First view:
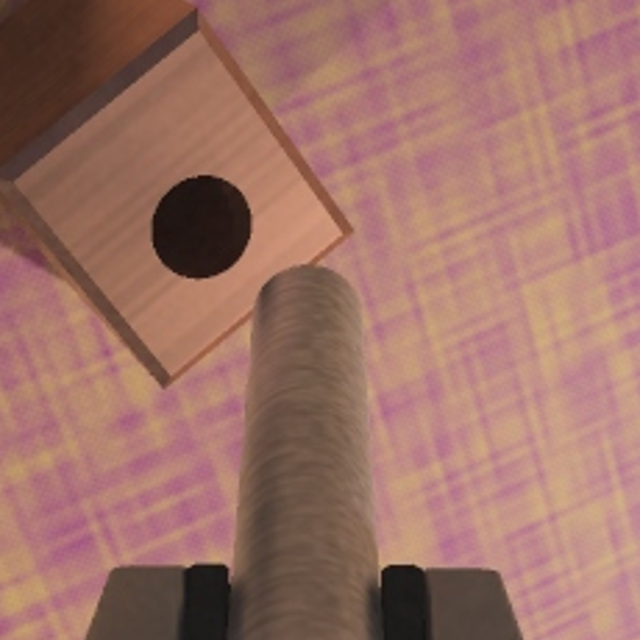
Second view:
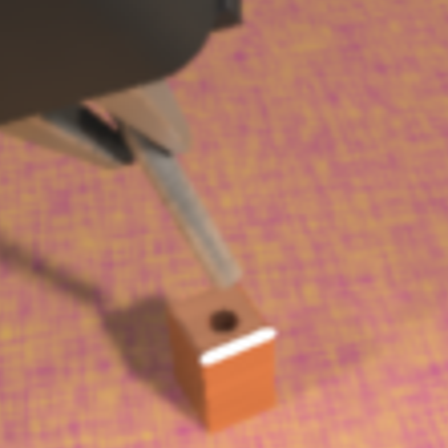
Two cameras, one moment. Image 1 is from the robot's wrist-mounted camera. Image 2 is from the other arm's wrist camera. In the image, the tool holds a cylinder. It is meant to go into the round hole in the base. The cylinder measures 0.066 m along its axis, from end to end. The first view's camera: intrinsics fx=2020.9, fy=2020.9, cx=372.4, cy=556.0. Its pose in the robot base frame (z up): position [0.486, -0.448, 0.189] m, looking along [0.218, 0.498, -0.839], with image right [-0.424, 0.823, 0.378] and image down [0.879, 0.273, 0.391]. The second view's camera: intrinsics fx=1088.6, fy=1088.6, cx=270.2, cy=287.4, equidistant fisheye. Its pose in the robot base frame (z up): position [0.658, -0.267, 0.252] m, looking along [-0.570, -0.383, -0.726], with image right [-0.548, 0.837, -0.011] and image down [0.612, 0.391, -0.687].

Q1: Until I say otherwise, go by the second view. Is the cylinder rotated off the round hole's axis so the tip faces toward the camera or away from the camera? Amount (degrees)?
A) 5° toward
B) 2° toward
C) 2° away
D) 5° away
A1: B
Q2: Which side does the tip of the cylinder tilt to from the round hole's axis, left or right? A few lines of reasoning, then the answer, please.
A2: Tip at (227, 278)
30 mm back along its center line: (177, 194)
If it were straight, that would be at (222, 188)
The difference has a component of 45.2 px left
At about 4.27 px/mm, that's 45.2 / 4.27 = 10.6 mm
Its rear end leans asin(10.6 / 30) = 21° that way, so its tip points right
So: Right
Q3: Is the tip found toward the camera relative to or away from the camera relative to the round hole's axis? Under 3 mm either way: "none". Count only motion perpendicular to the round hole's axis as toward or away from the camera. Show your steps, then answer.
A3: The second view: tip at (227, 278), round hole at (223, 321)
The first view: tip at (307, 314), round hole at (202, 227)
Let g be the gap along the axis, d the offset away from the second view's camera, and s the offset to the right in the second view
s ≈ 1.7 mm
In the second view it looks 10.9 mm out along the axis: 0.67 g + 0.75 d = 10.9
In the first view it looks 10.0 mm out along the axis: 0.39 g - 0.74 d + 0.55 s = 10.0
Solving: g = 18.9 mm, d = -2.3 mm
So: none
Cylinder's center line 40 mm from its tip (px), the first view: (306, 553)
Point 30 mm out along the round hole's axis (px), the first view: (335, 338)
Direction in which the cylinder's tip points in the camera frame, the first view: [-0.03, -0.45, 0.89]
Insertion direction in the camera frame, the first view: [-0.38, -0.39, 0.84]
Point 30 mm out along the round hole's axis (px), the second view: (218, 240)
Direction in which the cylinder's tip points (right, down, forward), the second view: [0.37, 0.65, 0.67]
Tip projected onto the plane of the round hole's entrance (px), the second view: (230, 327)
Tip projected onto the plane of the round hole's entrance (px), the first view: (227, 247)
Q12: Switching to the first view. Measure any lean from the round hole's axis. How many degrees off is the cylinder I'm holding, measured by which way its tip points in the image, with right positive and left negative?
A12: 21°
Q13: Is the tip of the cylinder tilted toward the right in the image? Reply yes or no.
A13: yes
